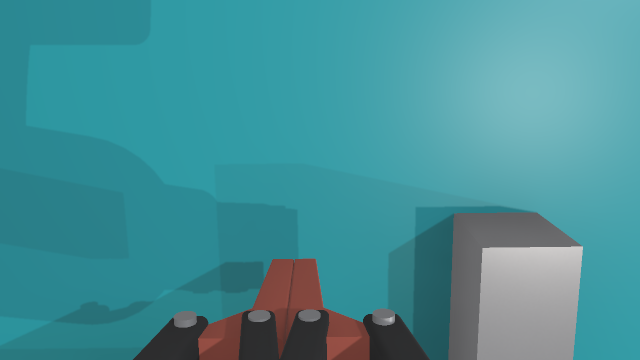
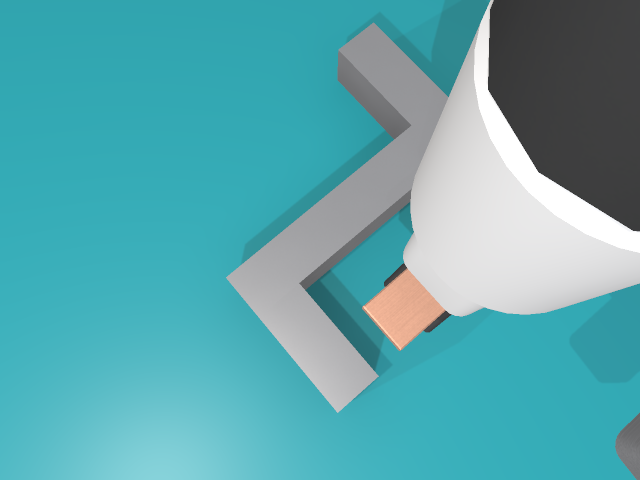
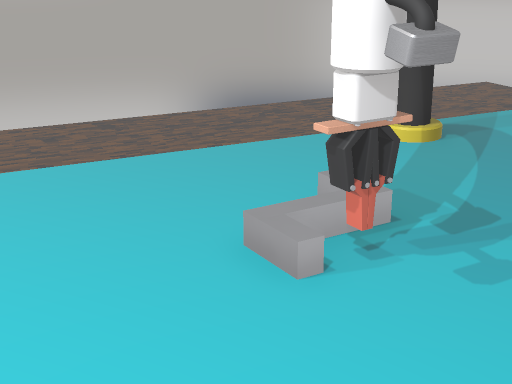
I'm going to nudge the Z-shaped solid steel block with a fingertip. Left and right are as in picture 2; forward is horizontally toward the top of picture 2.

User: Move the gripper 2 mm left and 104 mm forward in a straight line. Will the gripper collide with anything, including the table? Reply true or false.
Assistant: true
